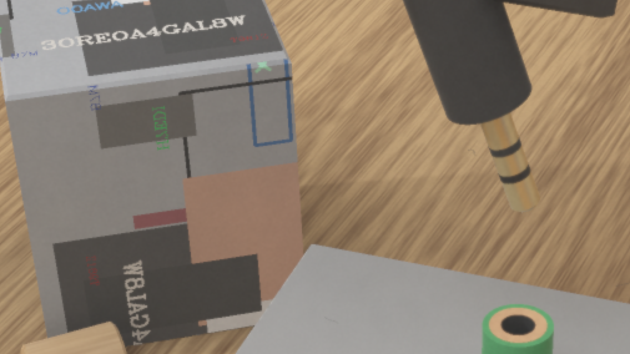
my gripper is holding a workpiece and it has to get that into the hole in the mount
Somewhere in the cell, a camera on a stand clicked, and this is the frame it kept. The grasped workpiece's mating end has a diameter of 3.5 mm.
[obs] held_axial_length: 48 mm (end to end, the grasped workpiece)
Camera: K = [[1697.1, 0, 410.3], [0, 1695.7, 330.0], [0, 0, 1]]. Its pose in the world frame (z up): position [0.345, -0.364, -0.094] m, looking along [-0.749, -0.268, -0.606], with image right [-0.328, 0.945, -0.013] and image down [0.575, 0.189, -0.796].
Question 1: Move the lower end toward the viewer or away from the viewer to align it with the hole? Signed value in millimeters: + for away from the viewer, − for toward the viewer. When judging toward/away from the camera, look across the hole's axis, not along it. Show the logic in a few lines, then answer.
Lower end at (526, 205), hole at (518, 325)
Gap along the axis ≈ 16.8 mm
Pushed straight in, it lands at (522, 325)
Its miss has a component of 0.1 px toward the viewer
Scale that way ≈ 5.11 px/mm
Offset = 0.1 / 5.11 = 0.0 mm
Final answer: 0.0

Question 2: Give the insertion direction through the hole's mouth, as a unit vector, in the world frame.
[0.00, 0.00, -1.00]

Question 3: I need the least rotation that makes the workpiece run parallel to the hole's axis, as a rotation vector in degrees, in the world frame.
[-18, -4, 0]

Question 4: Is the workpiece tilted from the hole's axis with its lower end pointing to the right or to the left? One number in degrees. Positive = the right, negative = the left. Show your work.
Lower end at (526, 205)
20 mm back along its center line: (471, 51)
If it were straight, that would be at (532, 45)
The difference has a component of 60.7 px to the left
At about 9.52 px/mm, that's 60.7 / 9.52 = 6.4 mm
Its top leans asin(6.4 / 20) = 19° that way, so its lower end points to the right
Final answer: 19

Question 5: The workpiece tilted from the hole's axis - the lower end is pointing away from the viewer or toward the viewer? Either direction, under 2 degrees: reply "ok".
ok

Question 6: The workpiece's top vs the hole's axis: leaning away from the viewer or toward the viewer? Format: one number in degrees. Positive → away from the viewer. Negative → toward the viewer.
1

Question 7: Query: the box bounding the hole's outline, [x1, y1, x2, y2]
[500, 314, 535, 335]

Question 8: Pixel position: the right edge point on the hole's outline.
(535, 325)

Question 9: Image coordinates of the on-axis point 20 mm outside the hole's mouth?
(522, 181)

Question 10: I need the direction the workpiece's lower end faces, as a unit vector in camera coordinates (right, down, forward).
[0.33, 0.77, 0.54]
